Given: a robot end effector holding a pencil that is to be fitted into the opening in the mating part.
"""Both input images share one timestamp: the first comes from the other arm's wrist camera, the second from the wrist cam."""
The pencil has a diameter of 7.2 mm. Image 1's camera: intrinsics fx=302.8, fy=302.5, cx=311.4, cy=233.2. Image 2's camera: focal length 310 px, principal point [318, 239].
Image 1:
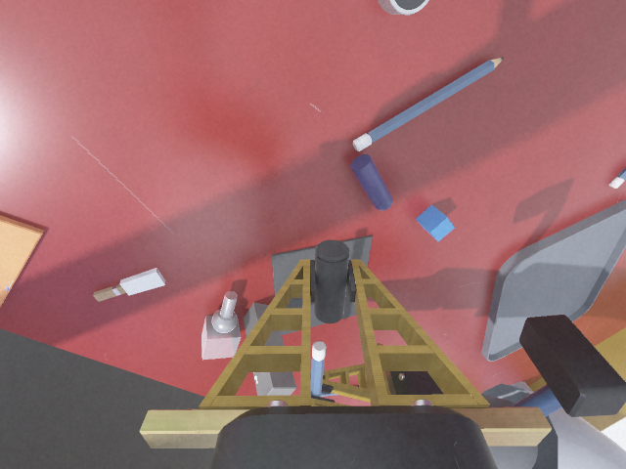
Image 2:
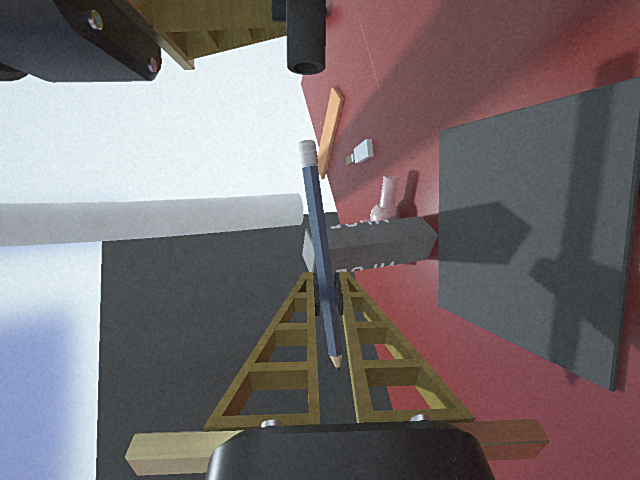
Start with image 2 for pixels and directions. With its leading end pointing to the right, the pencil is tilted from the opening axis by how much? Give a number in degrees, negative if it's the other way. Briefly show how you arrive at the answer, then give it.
Leading end at [306, 140]
50 mm back along its center line: [323, 263]
If it were straight, that would be at [306, 265]
The difference has a component of 16.6 px to the right
At about 2.4 px/mm, that's 16.6 / 2.4 = 6.9 mm
Its rear end leans asin(6.9 / 50) = 8° that way, so its leading end points to the left
So: -8
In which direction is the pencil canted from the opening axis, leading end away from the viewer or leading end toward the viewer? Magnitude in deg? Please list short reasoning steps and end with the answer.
If it were straight, the pencil would be seen about 81° from end-on
It's seen about 82° from end-on
Its rear end leans 82 - 81 = 1° away from the viewer, so its leading end points toward the viewer
So: 1 degree toward
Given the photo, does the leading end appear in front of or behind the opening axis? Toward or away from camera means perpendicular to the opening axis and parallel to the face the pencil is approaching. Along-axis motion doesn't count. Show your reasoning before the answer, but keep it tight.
Image 2: leading end at [306, 140], opening at [306, 68]
Image 1: leading end at [319, 346], opening at [329, 312]
Let g be the gap along the axis, d the offset away from image 2's camera, and s the offset to the right in image 2
s ≈ -0.3 mm
In image 2 it looks 24.8 mm out along the axis: 0.94 g + 0.34 d = 24.8
In image 1 it looks -4.4 mm across the axis (right is positive): -0.99 d - 0.11 s = -4.4
Solving: g = 24.8 mm, d = 4.5 mm
So: behind
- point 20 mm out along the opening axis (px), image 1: [327, 339]
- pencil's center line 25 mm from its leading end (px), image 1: [317, 368]
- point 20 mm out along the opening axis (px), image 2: [306, 125]
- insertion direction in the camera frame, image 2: [0.00, -0.99, -0.15]
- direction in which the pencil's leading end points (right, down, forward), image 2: [-0.14, -0.98, -0.17]
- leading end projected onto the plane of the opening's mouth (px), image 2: [305, 72]
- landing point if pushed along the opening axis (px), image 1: [320, 313]
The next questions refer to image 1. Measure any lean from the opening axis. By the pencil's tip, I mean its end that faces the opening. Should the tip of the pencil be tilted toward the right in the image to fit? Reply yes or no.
no
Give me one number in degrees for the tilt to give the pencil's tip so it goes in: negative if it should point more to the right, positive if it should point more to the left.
+2°
